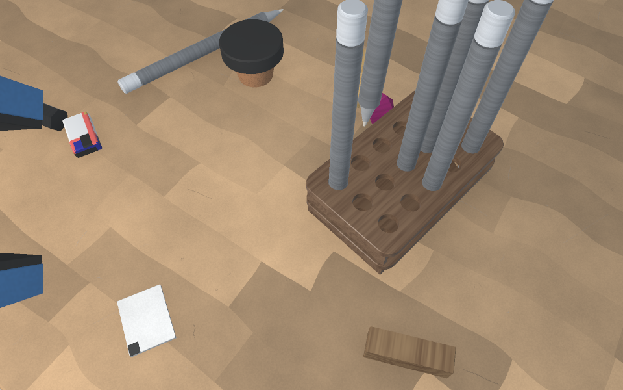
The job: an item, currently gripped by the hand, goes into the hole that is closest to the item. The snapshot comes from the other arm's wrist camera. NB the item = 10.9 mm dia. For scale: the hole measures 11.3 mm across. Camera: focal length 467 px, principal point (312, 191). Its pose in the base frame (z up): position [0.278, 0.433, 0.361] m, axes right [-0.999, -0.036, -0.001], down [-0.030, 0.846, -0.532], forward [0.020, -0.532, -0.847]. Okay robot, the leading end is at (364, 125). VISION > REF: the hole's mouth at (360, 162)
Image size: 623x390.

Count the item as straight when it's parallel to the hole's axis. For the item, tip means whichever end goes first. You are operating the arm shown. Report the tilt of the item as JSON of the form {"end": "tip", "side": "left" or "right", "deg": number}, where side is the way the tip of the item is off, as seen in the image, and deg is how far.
{"end": "tip", "side": "left", "deg": 2}

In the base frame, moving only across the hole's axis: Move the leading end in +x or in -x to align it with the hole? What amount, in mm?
0.8 mm -x

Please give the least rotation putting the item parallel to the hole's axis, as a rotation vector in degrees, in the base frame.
[-1, 2, 0]

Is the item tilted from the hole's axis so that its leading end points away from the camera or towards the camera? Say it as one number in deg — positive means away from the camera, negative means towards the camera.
-1

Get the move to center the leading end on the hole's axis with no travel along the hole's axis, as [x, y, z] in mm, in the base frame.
[-0.8, 0.8, 0.0]

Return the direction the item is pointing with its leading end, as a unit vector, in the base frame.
[0.03, 0.02, -1.00]

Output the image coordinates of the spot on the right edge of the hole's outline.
(370, 164)

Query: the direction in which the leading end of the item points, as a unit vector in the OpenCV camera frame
[-0.03, 0.54, 0.84]

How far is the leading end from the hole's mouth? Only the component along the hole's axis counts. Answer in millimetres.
32.0 mm

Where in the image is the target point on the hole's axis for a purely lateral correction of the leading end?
(366, 126)

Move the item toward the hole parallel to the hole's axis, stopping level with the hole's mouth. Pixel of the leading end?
(359, 161)
